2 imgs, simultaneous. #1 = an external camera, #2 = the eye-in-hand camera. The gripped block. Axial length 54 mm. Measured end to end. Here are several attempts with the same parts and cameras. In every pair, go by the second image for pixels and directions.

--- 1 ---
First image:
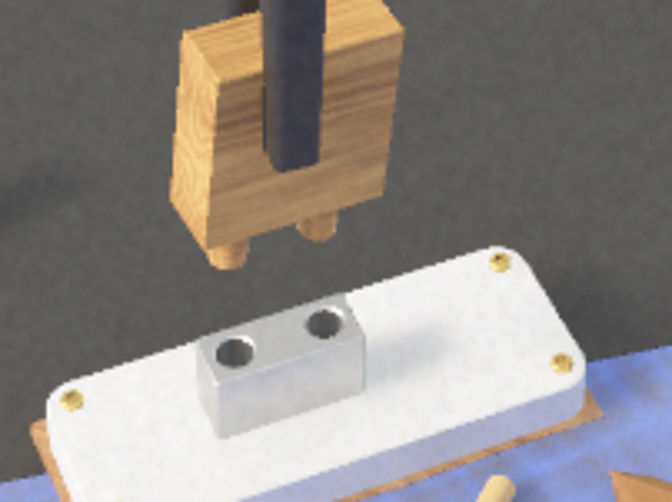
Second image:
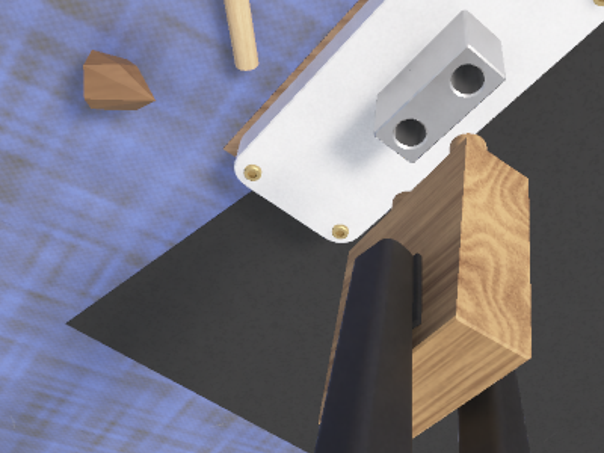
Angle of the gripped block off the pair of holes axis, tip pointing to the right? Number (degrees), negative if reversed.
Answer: 4
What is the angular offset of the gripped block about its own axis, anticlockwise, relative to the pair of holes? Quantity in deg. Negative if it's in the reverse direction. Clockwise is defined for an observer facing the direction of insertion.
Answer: 5
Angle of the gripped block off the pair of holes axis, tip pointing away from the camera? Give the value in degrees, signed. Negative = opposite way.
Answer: -4
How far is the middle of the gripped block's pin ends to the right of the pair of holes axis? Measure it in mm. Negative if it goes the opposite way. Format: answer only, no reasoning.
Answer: -0.4
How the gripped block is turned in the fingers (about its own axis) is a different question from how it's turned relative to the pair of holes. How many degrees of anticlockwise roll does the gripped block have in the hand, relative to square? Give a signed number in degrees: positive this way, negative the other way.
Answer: 11

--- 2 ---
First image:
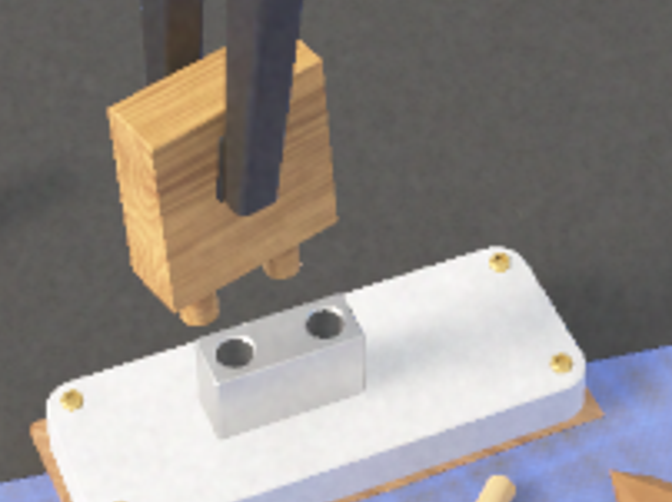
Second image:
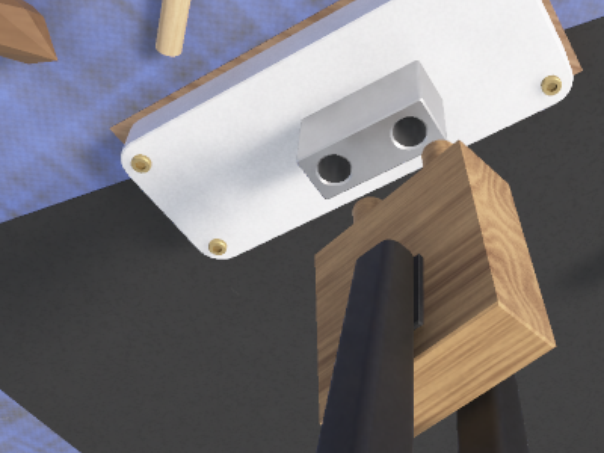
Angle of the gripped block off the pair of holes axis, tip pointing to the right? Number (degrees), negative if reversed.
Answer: -4
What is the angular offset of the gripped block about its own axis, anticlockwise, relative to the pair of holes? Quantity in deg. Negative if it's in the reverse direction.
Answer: 14
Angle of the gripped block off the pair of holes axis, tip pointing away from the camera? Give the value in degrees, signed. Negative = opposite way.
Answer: -2
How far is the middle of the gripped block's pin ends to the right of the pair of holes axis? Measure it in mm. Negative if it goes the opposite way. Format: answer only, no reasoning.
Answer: 6.7
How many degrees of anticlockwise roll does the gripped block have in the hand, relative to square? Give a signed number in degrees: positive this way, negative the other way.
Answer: 0

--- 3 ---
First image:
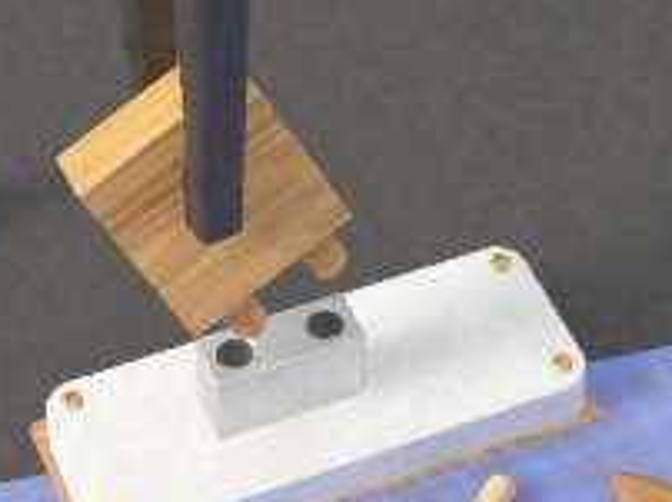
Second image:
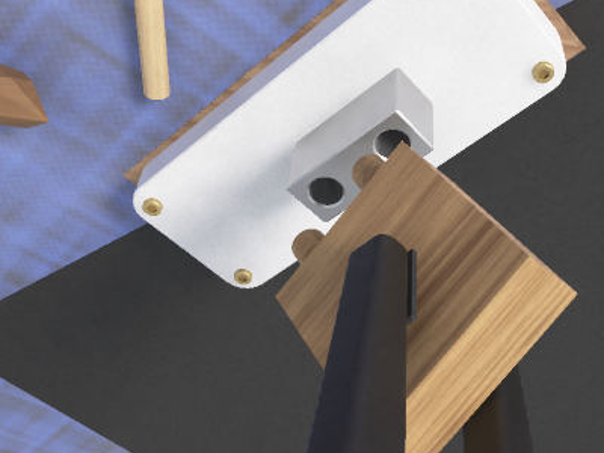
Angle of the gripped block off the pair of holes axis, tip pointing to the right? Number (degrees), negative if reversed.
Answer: -27
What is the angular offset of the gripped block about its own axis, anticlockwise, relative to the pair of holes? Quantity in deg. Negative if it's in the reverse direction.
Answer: 3
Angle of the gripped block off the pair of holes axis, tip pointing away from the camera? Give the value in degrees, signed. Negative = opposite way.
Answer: 10
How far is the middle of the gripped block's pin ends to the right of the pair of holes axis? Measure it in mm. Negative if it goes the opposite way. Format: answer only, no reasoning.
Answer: -3.7
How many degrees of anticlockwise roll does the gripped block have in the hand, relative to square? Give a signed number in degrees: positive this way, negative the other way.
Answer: 3

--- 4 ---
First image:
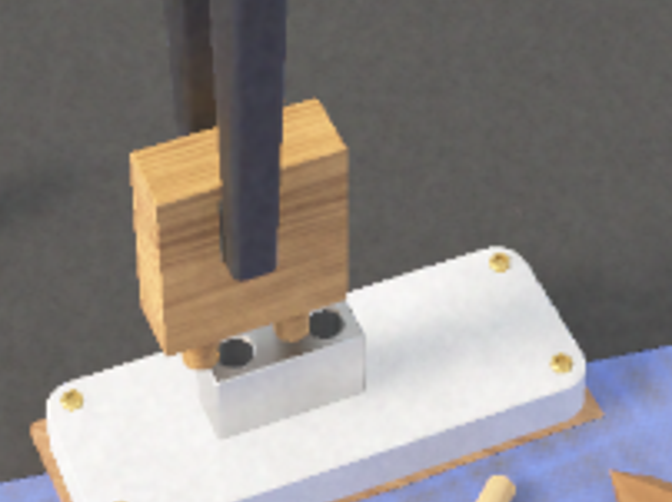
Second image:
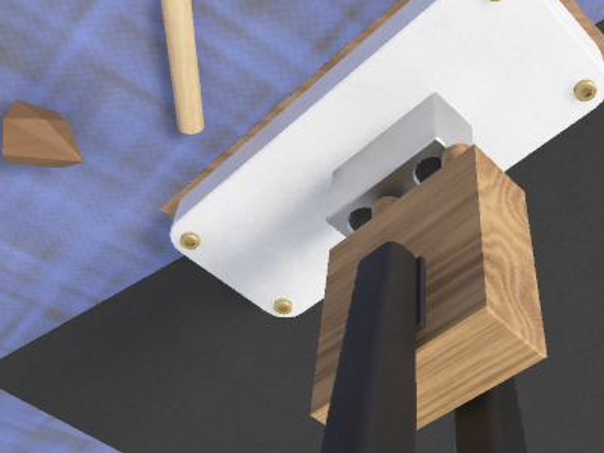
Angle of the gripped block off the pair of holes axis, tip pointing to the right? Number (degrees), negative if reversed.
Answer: 0
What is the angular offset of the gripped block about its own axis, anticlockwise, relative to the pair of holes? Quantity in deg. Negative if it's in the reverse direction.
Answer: 0
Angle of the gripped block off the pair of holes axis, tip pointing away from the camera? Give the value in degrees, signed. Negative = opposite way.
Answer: 0
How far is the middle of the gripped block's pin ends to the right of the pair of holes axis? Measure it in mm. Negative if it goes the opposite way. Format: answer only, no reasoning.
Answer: 5.0
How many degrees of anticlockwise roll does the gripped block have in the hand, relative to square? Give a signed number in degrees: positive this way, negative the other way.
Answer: 0

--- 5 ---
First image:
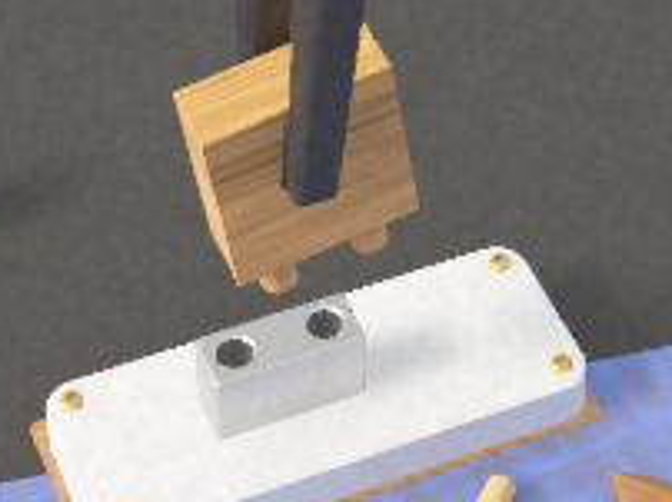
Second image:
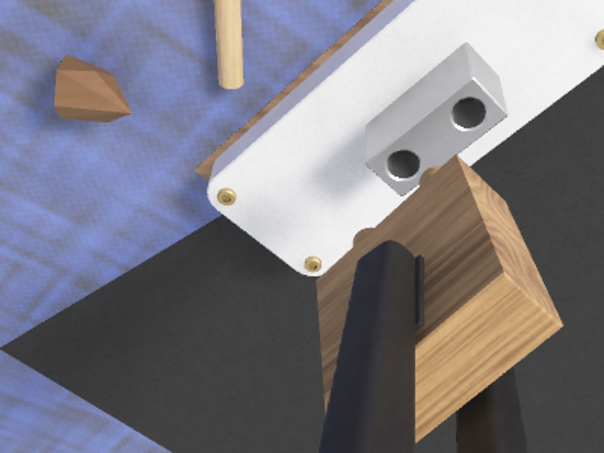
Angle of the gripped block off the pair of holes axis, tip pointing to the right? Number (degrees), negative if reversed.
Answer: -6
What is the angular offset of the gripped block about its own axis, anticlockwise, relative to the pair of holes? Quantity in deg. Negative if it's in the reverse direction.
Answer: 1
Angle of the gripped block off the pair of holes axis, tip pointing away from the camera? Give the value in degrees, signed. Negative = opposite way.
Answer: 7
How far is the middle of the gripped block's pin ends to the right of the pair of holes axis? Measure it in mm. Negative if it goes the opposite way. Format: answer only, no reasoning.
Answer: -8.1
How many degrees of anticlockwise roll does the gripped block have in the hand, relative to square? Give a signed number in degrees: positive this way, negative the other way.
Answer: 0

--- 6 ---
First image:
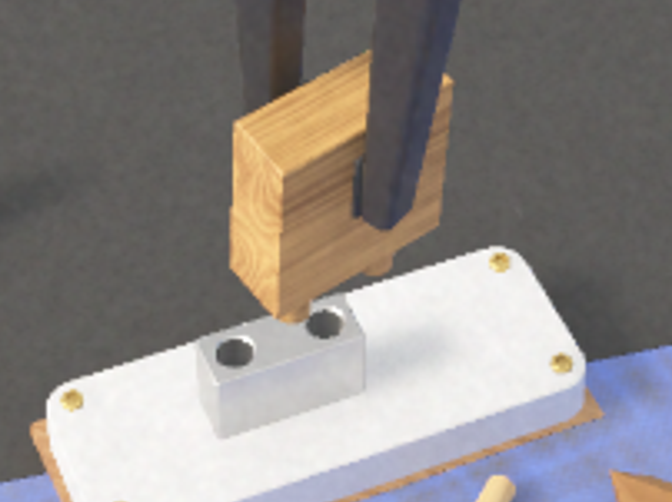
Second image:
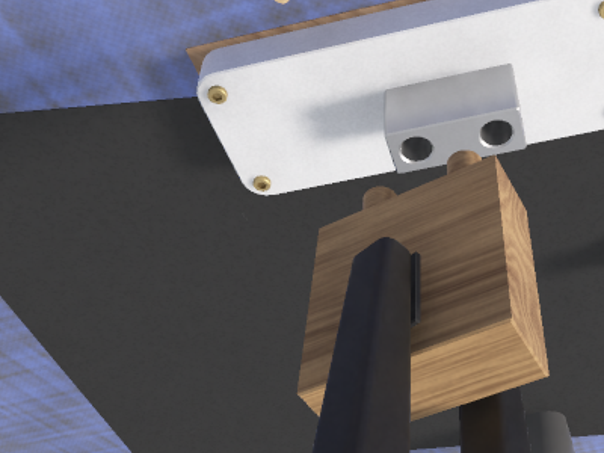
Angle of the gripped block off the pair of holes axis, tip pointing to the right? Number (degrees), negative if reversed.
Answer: 1
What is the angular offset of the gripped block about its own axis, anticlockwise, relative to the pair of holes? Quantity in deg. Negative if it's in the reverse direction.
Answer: 14
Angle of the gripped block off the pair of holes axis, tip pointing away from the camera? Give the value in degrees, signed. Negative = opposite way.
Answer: 6
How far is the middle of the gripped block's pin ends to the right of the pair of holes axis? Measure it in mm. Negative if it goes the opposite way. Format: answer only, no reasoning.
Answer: -7.9
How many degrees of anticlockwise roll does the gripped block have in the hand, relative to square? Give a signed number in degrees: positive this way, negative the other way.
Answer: -15
